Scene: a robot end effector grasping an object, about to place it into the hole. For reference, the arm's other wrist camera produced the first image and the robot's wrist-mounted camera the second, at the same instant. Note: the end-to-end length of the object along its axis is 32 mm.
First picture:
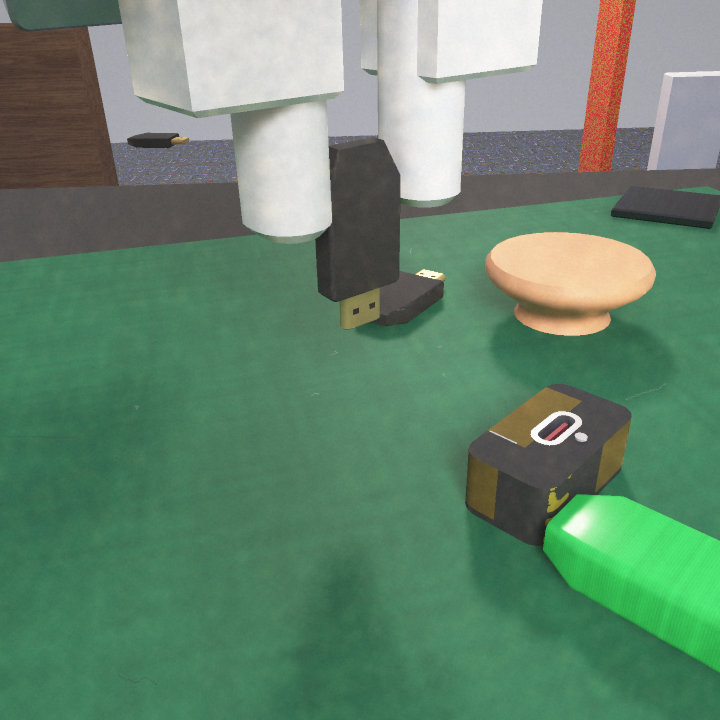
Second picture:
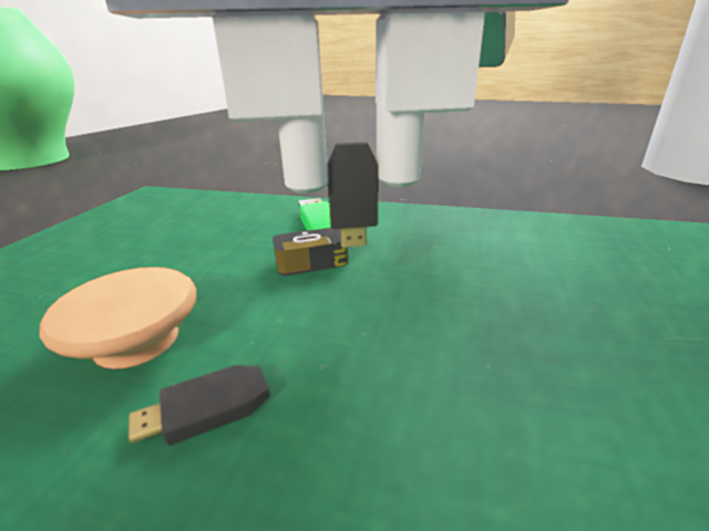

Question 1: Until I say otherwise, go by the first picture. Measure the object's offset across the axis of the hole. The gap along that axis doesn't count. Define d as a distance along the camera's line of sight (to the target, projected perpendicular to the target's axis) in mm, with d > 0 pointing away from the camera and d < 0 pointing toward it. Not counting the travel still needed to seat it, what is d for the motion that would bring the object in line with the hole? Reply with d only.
-12.8
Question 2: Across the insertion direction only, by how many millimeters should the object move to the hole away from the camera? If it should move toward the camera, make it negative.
-12.8 mm
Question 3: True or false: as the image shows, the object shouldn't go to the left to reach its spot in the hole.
True
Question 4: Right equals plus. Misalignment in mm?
-34.7 mm
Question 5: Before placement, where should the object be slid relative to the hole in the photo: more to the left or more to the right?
It should be slid more to the right.
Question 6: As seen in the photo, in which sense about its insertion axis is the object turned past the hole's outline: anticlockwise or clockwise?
clockwise
